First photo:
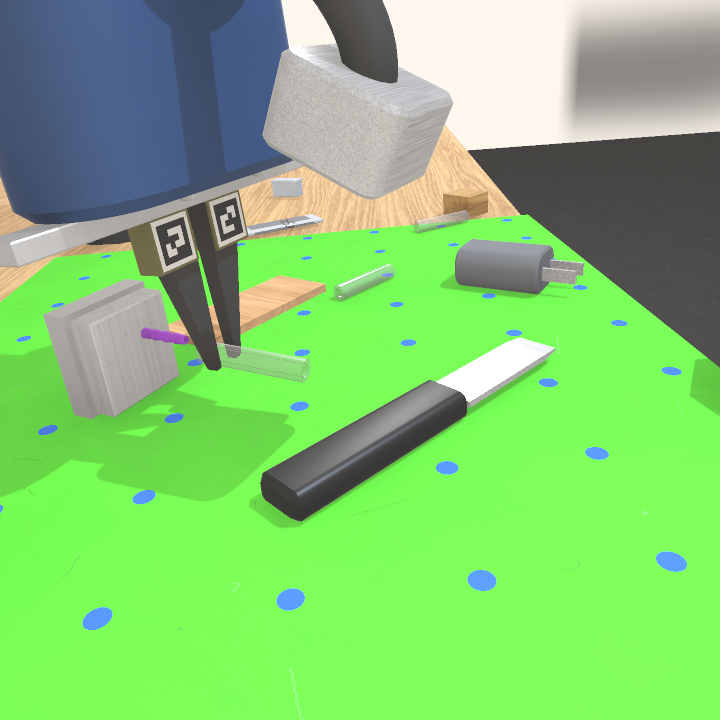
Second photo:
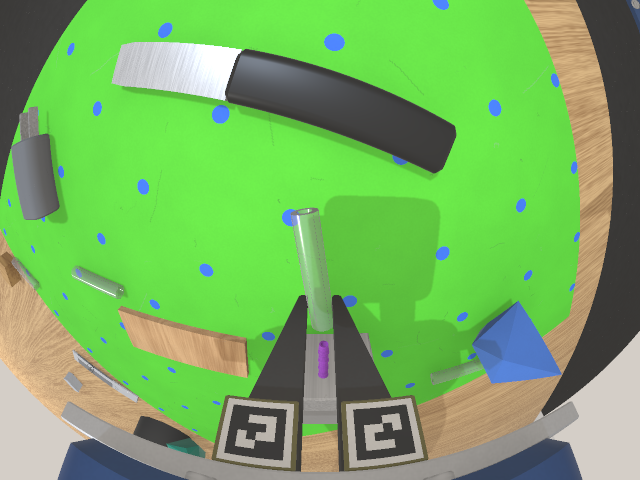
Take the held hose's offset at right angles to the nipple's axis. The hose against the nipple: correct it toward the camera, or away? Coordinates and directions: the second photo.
toward the camera
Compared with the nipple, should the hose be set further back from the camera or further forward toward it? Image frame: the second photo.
Further forward
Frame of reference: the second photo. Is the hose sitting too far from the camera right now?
Yes
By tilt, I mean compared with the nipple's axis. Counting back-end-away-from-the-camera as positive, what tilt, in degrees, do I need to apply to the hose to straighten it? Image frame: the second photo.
-5.1 degrees
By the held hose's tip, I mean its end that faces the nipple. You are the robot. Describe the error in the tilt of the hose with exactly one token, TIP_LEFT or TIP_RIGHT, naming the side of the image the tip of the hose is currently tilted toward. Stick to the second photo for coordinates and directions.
TIP_RIGHT
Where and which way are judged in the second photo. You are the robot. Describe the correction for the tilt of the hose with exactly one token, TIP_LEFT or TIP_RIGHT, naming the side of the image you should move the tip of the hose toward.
TIP_LEFT
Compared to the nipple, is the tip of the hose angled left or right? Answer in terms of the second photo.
Right.
